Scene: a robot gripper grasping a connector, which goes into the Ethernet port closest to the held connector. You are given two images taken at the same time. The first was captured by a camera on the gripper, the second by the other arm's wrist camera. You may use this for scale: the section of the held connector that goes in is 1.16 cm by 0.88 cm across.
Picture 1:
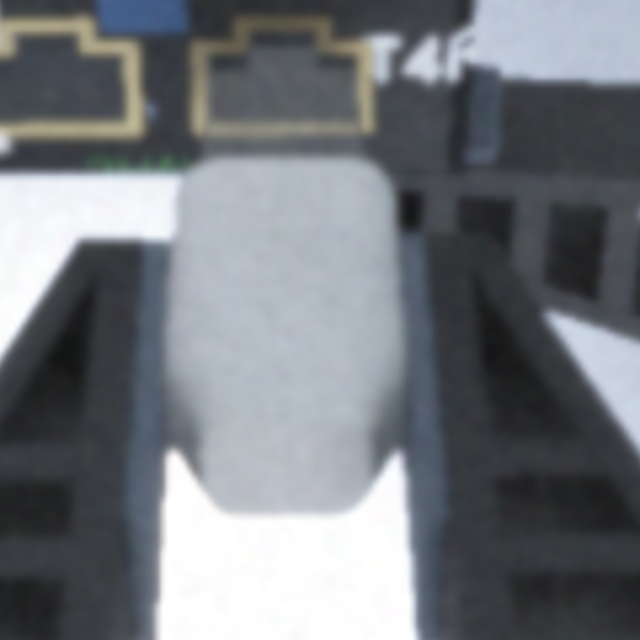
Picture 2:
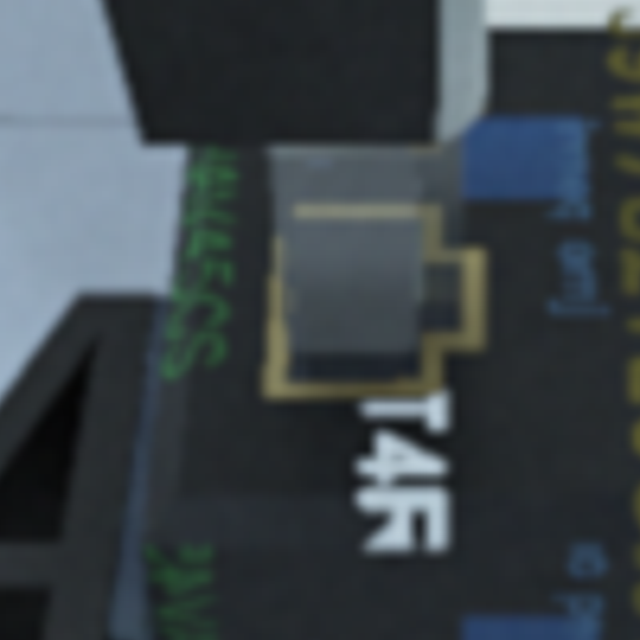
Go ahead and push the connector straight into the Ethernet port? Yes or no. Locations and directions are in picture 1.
Yes. It's lined up and straight, so push it straight in.
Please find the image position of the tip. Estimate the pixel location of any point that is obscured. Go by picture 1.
[283, 103]
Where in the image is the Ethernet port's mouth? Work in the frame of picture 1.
[283, 88]
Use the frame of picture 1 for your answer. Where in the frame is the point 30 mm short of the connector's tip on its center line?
[285, 369]
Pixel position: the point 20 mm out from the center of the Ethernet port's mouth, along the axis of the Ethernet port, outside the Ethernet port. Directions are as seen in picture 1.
[284, 252]
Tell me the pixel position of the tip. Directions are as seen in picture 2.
[355, 270]
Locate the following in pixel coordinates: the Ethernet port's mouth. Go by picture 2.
[356, 298]
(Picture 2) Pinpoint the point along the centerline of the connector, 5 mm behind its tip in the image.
[352, 200]
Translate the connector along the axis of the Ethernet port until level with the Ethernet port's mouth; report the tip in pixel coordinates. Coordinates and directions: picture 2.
[356, 298]
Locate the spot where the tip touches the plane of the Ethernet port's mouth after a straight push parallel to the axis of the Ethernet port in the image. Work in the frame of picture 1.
[283, 88]
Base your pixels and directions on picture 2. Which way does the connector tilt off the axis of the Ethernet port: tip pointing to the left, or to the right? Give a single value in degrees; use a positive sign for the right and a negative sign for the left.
0
